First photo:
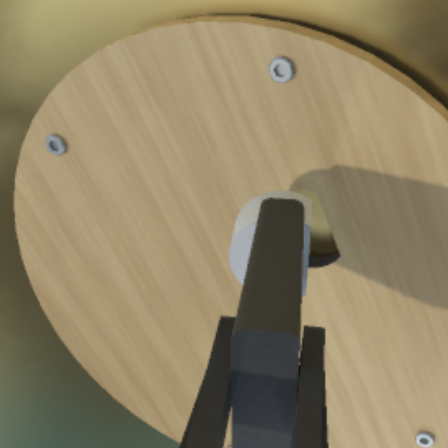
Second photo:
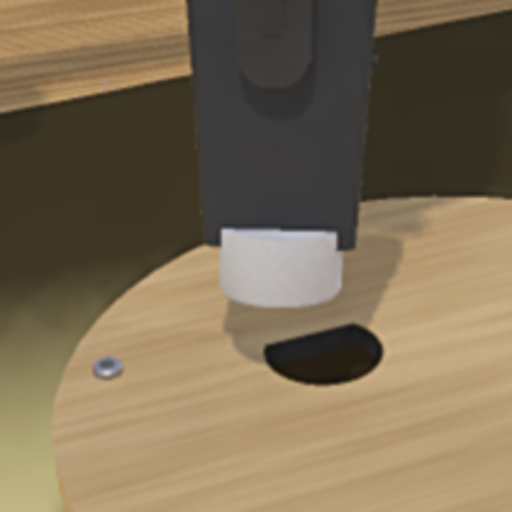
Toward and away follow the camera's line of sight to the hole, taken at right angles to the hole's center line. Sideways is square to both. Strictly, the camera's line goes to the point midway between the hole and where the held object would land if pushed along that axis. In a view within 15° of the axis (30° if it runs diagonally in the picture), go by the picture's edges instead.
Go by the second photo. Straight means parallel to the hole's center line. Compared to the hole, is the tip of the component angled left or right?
Left.
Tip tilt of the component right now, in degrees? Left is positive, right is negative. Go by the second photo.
+2°
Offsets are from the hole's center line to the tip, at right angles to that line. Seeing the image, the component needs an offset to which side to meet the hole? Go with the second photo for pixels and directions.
The right
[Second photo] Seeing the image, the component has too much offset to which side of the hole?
The left
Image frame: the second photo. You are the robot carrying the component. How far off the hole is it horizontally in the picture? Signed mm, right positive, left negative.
-7.1 mm
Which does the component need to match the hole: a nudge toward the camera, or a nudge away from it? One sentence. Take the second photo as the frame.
It needs a nudge away from the camera.
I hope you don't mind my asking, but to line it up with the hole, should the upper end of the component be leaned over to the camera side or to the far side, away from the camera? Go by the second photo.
Camera side
